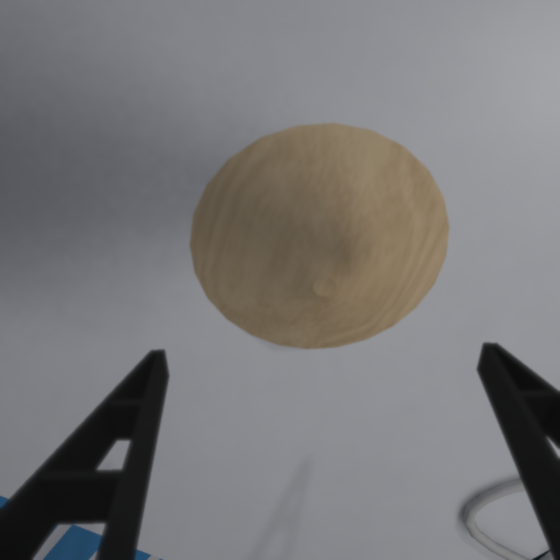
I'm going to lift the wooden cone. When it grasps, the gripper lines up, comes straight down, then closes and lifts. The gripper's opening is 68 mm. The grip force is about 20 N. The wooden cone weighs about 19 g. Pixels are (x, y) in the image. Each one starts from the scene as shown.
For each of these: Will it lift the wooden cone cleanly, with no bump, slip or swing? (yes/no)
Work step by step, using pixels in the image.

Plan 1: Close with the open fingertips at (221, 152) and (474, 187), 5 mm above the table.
Way in: clear.
The fingers overlap it by 2 mm from their tips.
They meet a corner or a slope.
That's too steep for friction to hold.
Answer: no

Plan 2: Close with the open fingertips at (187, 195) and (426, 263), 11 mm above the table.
Way in: clear.
The fingers overlap it by 5 mm from their tips.
They meet a corner or a slope.
That's too steep for friction to hold.
Answer: no
